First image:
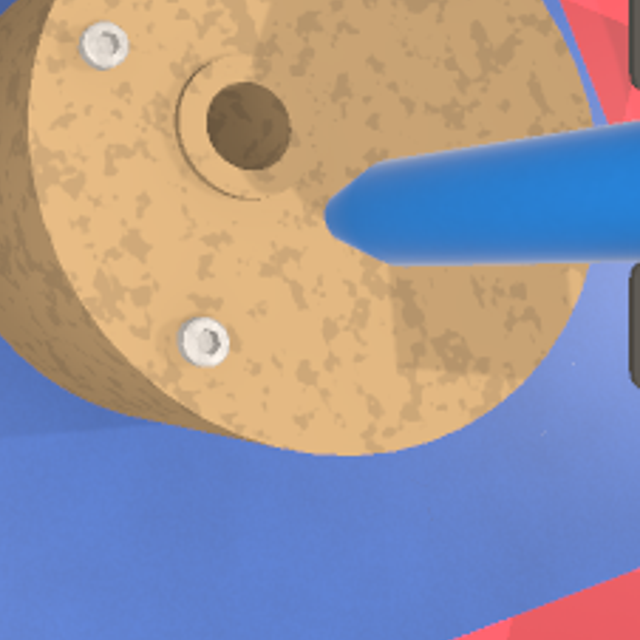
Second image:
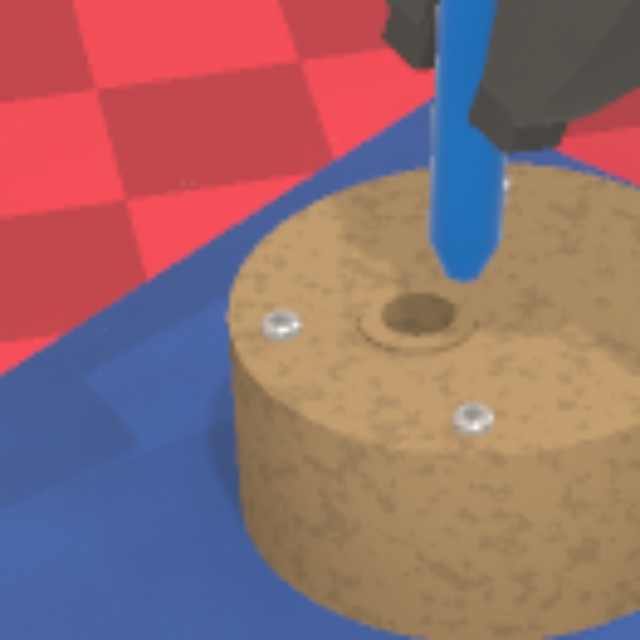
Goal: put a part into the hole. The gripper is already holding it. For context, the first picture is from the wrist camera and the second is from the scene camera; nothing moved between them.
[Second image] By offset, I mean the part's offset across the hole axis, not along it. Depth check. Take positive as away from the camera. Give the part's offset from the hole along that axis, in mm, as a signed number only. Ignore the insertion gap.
-11.1

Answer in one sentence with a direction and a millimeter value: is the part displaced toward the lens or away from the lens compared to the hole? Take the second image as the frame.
It is displaced 11.1 mm toward the lens.

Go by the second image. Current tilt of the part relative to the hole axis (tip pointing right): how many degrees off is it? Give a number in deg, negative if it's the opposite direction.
-4

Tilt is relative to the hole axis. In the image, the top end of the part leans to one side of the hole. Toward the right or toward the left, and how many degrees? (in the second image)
Toward the right, 4°
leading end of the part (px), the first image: (346, 217)
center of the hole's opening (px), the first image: (248, 125)
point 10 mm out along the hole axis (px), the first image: (305, 108)
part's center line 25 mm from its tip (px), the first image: (598, 194)
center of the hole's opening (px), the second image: (418, 314)
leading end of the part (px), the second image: (462, 271)
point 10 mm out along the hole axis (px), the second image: (416, 259)
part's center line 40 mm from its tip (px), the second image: (476, 32)
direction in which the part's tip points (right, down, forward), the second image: [0.01, 0.79, 0.61]
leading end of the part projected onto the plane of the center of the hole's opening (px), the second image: (464, 355)
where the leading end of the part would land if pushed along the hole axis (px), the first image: (255, 229)

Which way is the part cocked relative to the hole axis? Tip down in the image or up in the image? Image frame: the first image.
up
